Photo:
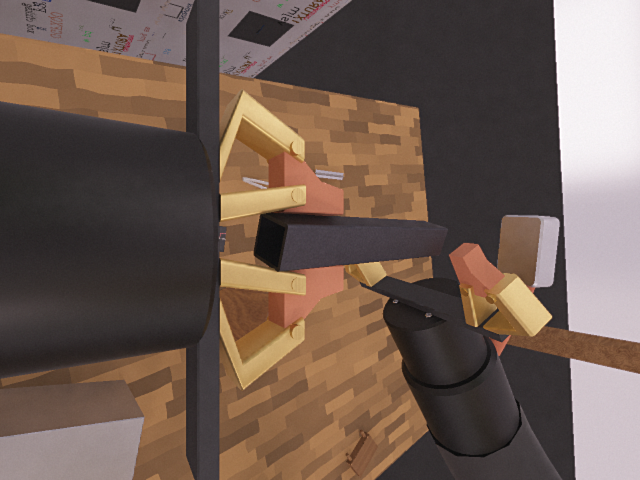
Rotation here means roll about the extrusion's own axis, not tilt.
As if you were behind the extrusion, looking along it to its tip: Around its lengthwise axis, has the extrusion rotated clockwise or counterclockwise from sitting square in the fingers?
Clockwise
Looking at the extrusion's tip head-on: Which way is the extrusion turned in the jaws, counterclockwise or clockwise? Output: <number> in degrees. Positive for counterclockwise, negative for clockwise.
19
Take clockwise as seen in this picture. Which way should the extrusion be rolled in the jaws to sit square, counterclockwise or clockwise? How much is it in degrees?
Counterclockwise, 19°
